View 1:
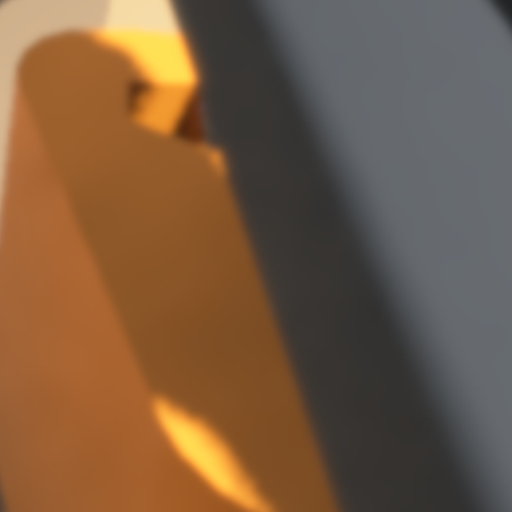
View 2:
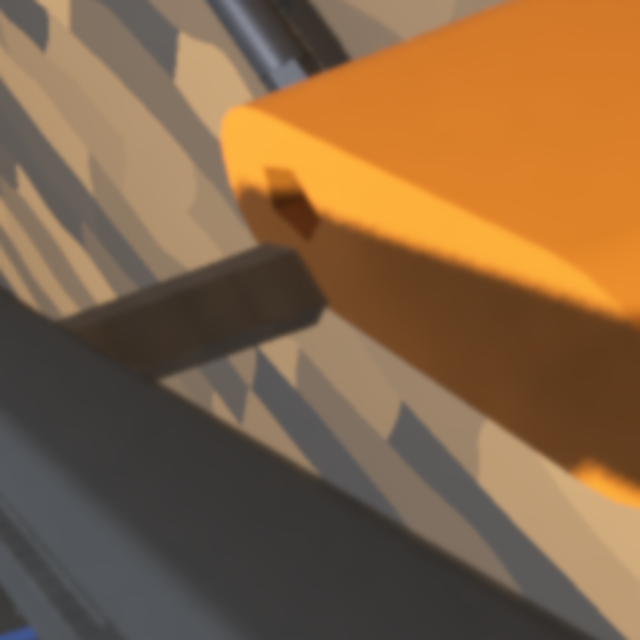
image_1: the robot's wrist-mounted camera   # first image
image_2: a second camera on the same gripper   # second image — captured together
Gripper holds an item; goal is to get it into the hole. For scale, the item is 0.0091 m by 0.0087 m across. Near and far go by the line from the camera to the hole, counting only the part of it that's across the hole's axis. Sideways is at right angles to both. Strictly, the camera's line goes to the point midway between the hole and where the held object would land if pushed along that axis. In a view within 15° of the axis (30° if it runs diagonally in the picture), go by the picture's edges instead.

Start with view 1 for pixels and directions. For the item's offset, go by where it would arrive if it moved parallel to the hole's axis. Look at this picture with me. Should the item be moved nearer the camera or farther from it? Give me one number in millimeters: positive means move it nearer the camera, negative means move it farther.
-12 mm

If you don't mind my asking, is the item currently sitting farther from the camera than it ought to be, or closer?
closer

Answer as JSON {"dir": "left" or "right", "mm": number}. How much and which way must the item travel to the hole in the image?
{"dir": "left", "mm": 6}

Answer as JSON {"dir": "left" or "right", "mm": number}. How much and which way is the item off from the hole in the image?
{"dir": "right", "mm": 6}
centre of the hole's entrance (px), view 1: (176, 109)
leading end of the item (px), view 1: (256, 136)
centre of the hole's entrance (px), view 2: (291, 201)
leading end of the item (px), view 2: (297, 281)
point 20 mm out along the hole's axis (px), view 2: (100, 271)
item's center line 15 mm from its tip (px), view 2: (138, 338)
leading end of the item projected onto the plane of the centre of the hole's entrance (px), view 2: (382, 251)
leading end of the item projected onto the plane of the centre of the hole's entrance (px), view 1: (243, 217)

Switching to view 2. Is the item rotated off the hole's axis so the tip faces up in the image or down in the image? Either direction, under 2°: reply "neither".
neither

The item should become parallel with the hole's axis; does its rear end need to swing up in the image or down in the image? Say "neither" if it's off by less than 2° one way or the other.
neither
